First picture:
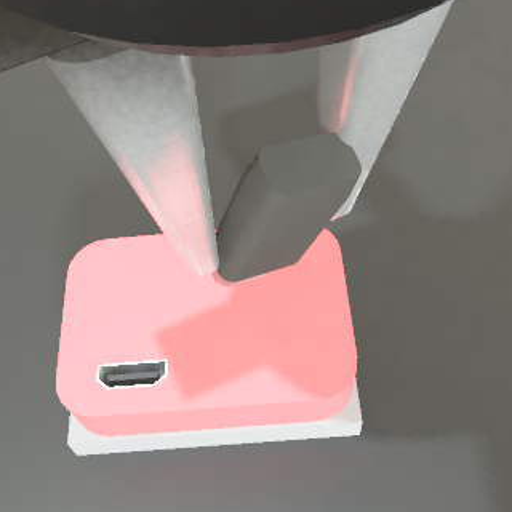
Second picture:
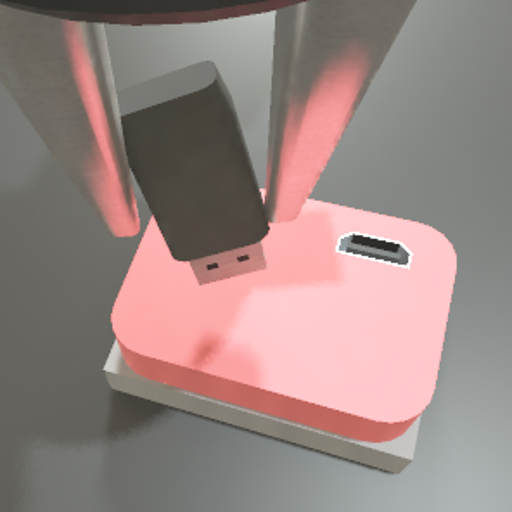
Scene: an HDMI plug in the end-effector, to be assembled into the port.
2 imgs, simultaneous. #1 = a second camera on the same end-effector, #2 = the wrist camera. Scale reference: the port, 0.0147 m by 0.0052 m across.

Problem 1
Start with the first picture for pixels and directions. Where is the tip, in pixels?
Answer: (243, 272)

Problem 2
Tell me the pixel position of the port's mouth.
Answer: (131, 374)

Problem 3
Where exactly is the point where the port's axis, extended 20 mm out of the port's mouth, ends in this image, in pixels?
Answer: (106, 330)

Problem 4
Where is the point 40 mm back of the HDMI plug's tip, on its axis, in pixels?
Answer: (310, 163)

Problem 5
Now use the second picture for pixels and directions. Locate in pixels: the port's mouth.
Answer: (374, 248)

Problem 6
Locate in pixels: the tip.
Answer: (232, 270)

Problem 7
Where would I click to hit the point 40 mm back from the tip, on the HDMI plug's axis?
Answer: (163, 89)

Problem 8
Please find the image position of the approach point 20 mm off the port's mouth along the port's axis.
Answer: (396, 187)

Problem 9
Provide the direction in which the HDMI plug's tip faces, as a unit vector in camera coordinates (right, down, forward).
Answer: [0.33, 0.63, 0.70]

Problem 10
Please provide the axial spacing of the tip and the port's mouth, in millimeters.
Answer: 8 mm

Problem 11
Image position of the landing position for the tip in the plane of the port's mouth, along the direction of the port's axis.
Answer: (232, 291)

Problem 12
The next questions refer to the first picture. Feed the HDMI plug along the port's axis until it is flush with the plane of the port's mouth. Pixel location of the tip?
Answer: (245, 293)

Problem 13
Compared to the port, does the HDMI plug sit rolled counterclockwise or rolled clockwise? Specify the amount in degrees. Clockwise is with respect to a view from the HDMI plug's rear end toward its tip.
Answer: Counterclockwise, 22°

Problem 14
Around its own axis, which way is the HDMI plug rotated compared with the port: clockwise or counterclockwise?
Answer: Counterclockwise

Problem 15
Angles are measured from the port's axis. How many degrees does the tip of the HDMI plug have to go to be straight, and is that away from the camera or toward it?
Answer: 14°, toward the camera

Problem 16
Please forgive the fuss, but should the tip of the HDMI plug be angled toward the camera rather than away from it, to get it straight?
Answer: Yes

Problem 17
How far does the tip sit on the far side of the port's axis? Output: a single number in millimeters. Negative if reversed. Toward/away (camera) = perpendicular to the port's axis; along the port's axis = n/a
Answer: 11

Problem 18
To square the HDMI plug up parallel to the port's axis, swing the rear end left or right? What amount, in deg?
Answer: Left, 16°

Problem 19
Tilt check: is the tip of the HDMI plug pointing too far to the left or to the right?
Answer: left
